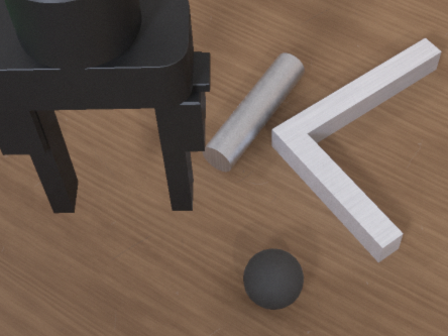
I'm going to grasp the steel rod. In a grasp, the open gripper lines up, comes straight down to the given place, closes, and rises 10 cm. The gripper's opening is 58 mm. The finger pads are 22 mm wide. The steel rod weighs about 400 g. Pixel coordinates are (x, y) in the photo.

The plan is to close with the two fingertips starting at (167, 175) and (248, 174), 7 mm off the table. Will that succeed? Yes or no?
No
